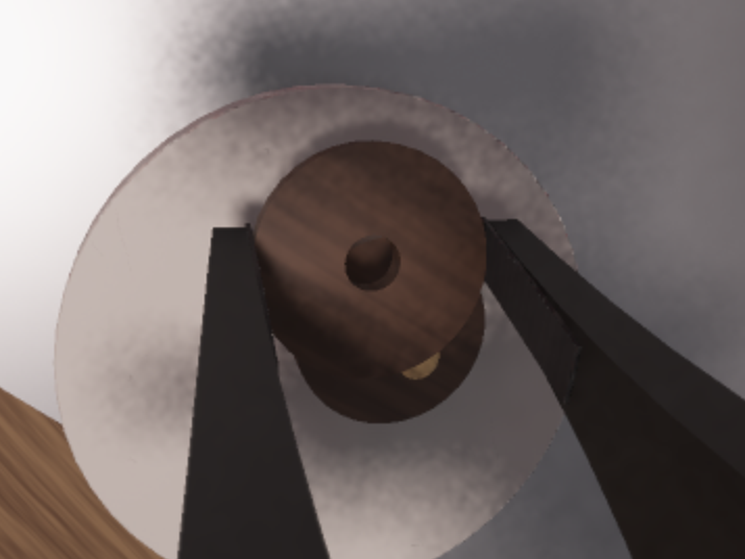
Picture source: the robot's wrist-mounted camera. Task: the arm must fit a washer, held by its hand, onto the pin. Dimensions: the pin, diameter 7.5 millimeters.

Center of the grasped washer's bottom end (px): (365, 257)
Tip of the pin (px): (420, 360)
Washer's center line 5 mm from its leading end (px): (372, 263)
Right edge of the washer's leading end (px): (475, 252)
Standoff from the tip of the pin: 4 mm
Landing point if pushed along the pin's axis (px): (359, 252)
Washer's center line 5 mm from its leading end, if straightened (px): (373, 264)
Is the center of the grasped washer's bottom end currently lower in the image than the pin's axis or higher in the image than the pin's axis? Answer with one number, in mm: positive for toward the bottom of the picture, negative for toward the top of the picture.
-19
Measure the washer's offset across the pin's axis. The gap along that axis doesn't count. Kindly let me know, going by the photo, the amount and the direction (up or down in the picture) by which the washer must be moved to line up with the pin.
Down, 19 mm
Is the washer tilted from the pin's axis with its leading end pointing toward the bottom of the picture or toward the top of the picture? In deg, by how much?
Down, 2 degrees
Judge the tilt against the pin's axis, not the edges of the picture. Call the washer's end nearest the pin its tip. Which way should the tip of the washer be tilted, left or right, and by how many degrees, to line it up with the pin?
Left, 2 degrees
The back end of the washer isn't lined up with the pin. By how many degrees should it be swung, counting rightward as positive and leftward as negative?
+2°
